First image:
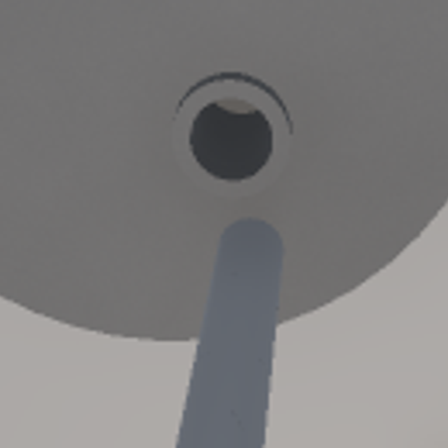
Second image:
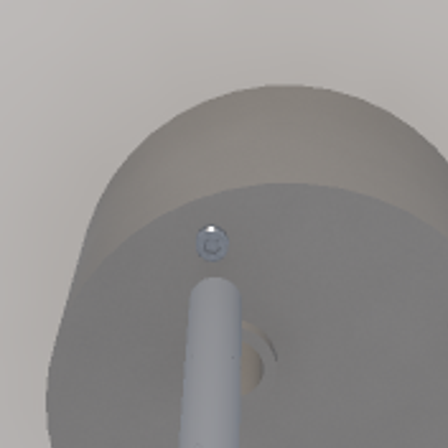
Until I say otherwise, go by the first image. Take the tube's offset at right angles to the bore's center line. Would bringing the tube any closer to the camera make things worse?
No
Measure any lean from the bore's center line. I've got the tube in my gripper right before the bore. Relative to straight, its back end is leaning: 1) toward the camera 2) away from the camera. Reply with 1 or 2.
1
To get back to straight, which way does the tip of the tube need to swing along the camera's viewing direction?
Toward the camera
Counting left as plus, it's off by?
-4.7 mm
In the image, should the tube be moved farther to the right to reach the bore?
No
